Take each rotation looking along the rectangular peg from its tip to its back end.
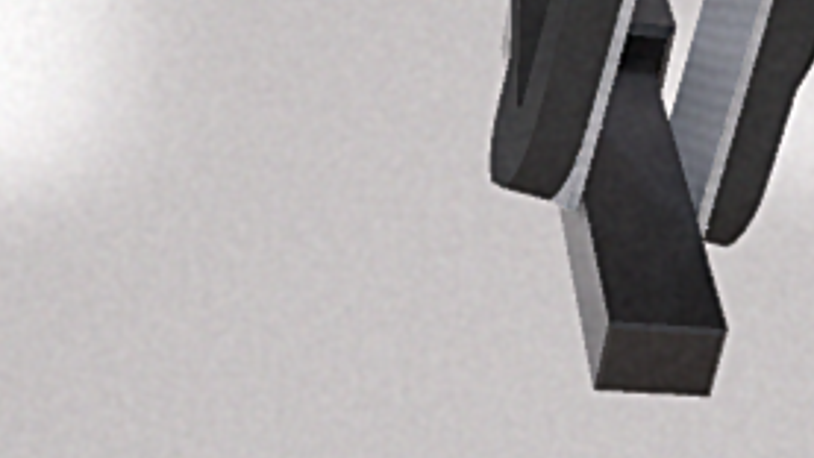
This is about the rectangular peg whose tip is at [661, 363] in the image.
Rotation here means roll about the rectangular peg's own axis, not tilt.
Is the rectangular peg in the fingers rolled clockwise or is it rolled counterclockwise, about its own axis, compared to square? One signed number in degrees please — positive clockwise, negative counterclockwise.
-12
